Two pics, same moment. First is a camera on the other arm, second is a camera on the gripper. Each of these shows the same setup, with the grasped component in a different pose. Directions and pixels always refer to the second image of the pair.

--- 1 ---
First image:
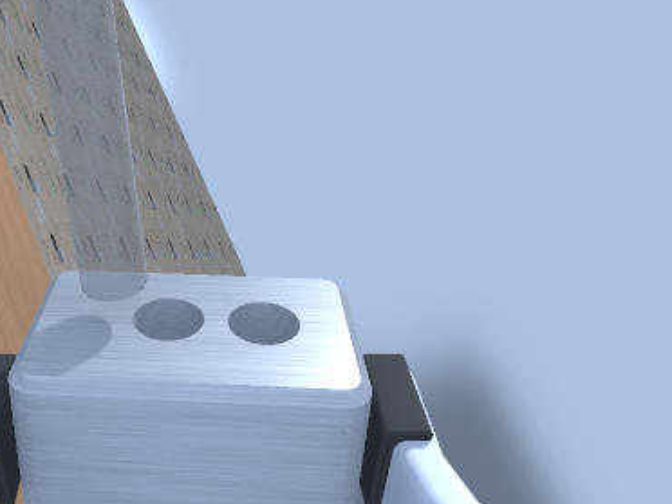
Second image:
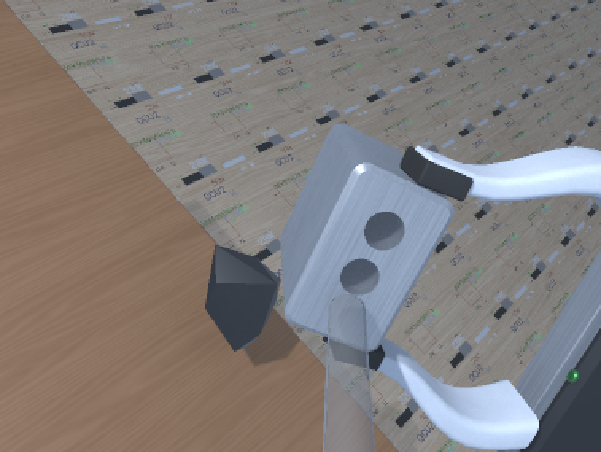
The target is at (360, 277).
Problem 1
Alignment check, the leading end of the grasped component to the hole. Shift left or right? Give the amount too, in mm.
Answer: 6.5 mm right
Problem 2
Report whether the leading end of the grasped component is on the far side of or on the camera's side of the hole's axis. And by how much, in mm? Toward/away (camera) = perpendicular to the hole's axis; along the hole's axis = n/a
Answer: 6.1 mm to the far side
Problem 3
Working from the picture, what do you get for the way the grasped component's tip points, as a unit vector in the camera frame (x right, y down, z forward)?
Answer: [0.00, -0.50, 0.87]

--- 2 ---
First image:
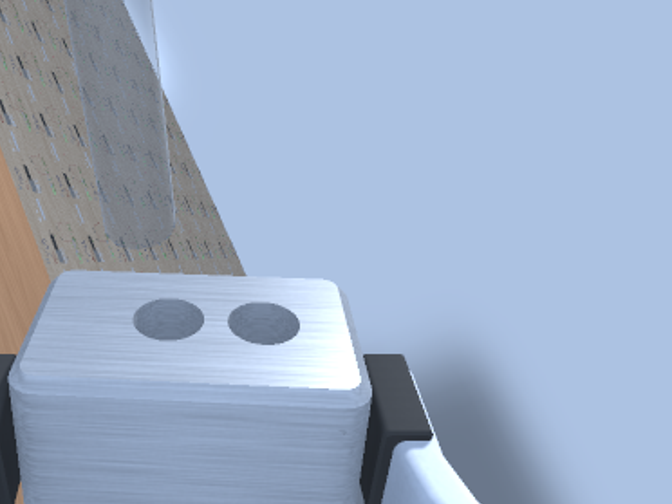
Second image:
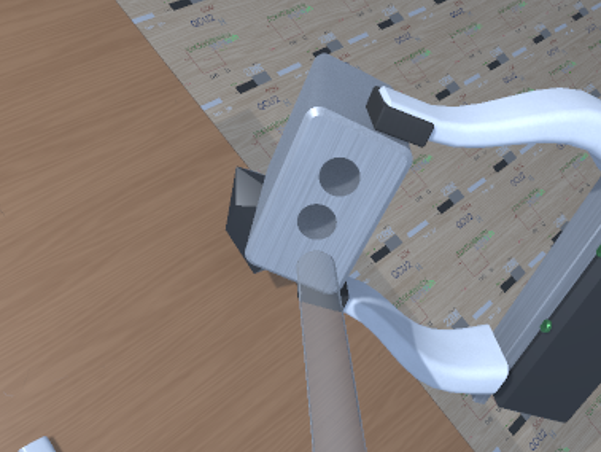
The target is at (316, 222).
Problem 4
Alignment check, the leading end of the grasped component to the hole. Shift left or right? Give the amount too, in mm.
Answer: 0.5 mm left
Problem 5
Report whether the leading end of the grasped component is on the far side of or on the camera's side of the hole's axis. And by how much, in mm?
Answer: 4.4 mm to the far side
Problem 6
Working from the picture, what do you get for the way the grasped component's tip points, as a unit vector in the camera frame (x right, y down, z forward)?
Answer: [-0.11, -0.67, 0.74]

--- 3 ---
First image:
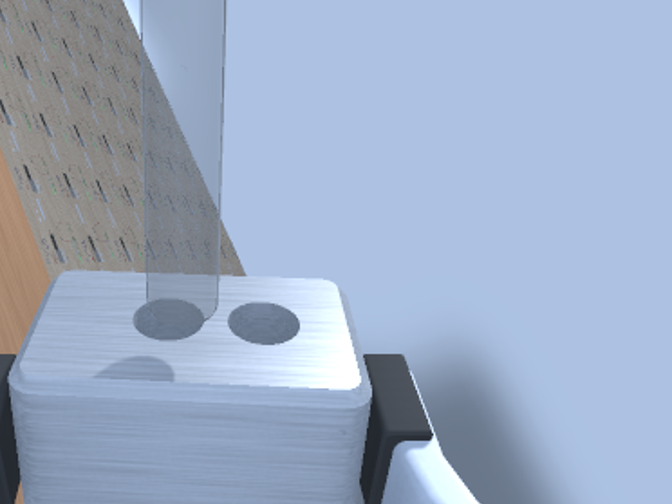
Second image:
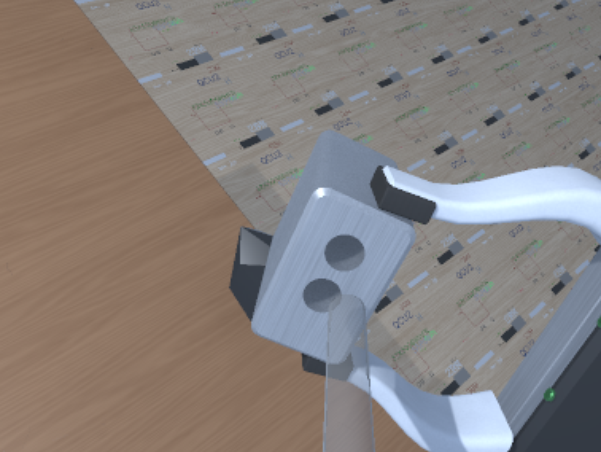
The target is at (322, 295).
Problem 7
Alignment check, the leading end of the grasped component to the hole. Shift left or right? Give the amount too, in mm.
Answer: 7.5 mm left
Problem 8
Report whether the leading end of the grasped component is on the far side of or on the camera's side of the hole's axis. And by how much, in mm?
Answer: 0.3 mm to the far side
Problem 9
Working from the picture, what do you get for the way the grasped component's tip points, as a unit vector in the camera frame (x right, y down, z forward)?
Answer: [0.00, -0.50, 0.87]

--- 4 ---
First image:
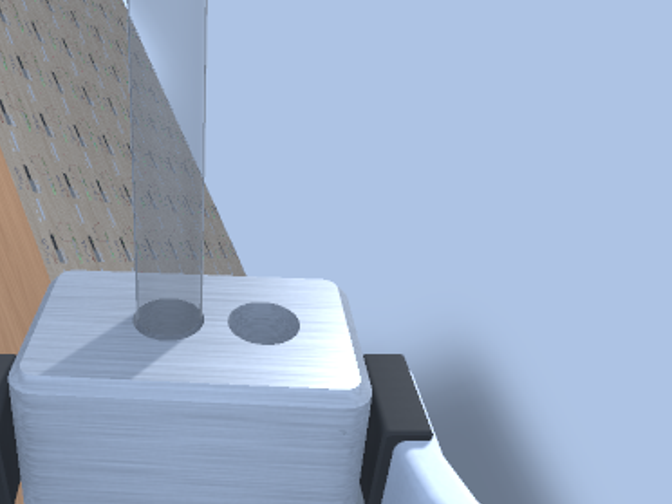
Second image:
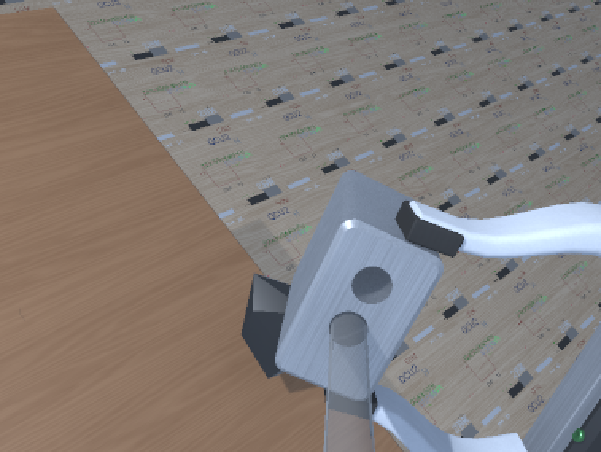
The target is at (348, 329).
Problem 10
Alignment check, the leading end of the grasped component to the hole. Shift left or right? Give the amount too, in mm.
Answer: 0.0 mm
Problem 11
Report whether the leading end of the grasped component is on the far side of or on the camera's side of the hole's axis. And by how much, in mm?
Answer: 0.1 mm to the camera's side
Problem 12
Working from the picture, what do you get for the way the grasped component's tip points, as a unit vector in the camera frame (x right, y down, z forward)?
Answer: [0.01, -0.42, 0.91]

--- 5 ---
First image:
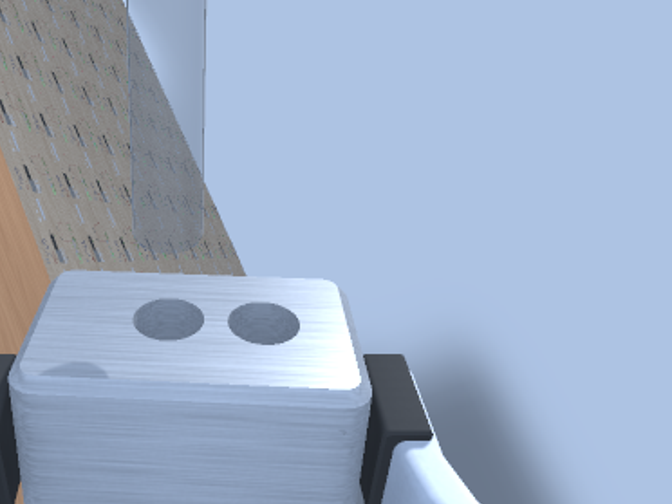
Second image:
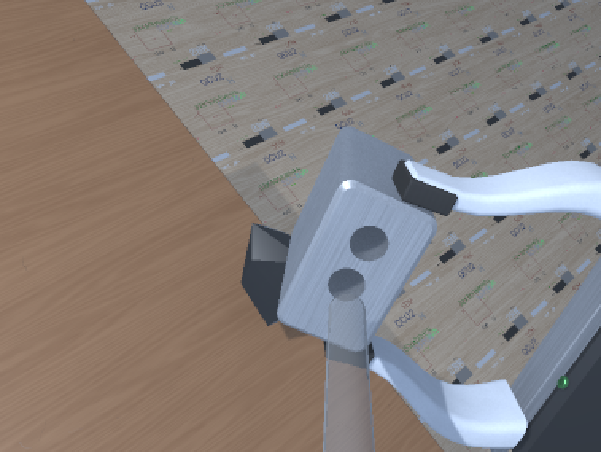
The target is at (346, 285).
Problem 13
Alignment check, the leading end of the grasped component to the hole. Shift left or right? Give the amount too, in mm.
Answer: 0.0 mm
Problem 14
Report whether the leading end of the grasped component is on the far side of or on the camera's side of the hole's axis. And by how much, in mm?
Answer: 0.0 mm
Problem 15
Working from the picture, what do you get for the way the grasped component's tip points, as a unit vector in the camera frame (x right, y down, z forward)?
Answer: [0.00, -0.50, 0.87]
